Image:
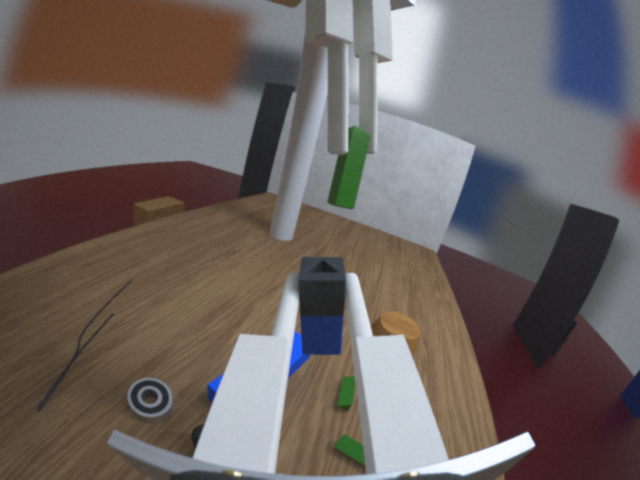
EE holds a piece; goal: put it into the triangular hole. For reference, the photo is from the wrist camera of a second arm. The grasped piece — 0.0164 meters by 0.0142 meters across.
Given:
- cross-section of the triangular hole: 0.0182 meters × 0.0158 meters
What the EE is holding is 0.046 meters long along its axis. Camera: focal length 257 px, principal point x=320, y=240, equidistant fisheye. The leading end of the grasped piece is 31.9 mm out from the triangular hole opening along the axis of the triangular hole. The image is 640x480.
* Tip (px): x=338, y=206
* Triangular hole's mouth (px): x=322, y=267
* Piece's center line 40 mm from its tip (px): x=354, y=138
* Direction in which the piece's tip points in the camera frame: [-0.22, 0.96, 0.17]
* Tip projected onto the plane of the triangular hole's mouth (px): x=337, y=257
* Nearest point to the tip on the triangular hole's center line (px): x=322, y=212
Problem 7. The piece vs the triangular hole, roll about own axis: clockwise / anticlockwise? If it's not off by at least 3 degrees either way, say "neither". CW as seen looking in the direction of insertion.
Anticlockwise
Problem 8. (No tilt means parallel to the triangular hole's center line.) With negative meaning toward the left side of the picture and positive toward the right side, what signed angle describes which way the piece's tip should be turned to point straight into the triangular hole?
+12°
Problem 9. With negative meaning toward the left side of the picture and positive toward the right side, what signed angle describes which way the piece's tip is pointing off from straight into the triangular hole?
-12°
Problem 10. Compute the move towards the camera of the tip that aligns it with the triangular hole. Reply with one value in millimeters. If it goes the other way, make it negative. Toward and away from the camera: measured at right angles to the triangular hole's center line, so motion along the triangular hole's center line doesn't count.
13.0
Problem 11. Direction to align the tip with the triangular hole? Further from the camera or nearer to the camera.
Nearer
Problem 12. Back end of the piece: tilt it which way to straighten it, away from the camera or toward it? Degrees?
Toward the camera, 12°
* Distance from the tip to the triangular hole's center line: 15.6 mm
